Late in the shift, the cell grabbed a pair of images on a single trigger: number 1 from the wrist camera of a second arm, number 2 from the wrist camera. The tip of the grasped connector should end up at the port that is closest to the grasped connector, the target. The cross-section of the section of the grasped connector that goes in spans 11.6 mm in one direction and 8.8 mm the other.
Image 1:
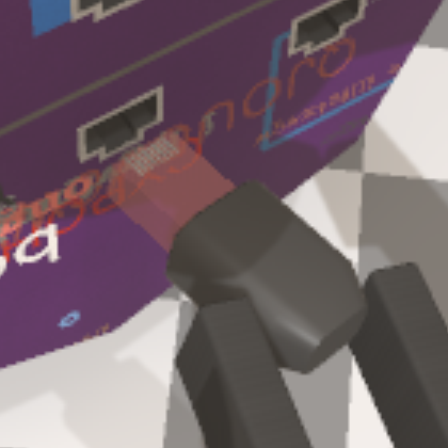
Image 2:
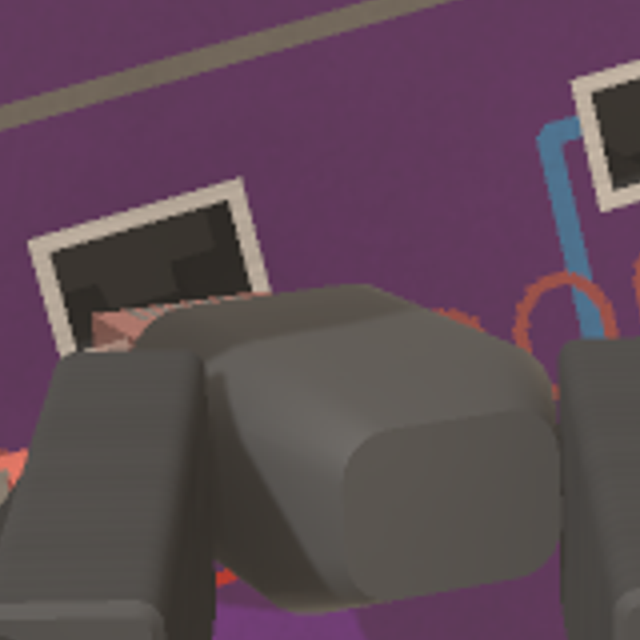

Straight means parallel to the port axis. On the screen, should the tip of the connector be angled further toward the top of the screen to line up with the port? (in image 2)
Yes
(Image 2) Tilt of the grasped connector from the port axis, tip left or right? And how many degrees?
Left, 11°
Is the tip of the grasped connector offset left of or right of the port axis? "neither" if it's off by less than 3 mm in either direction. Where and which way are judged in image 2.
neither
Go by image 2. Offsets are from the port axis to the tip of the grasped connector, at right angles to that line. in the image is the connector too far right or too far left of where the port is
too far right
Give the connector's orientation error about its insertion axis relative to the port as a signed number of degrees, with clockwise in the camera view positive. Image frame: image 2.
12°
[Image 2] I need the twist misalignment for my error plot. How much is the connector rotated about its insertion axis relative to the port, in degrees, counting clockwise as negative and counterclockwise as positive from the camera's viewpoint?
-12°
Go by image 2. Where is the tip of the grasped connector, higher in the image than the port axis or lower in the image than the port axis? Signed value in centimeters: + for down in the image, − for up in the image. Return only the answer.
0.4
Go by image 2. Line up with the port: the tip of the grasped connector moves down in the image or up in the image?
Up
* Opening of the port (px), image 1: (121, 124)
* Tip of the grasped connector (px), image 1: (137, 161)
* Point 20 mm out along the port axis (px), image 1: (196, 226)
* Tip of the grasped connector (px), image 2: (182, 353)
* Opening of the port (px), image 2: (152, 276)
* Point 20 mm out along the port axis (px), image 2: (205, 356)
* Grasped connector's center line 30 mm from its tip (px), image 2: (375, 461)
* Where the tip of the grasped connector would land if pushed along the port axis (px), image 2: (171, 336)
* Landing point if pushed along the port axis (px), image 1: (122, 140)
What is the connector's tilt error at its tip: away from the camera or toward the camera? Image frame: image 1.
The tip is off by 3° toward the camera.
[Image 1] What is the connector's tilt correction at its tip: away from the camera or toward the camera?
The tip needs 3° away from the camera.
